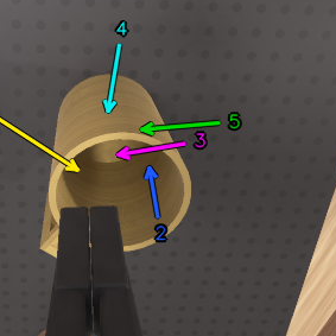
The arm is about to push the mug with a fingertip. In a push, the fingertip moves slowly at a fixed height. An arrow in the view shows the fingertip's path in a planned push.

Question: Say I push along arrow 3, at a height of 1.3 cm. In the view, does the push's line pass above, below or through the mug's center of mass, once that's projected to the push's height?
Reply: Below it

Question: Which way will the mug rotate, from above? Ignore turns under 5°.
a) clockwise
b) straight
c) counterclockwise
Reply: a
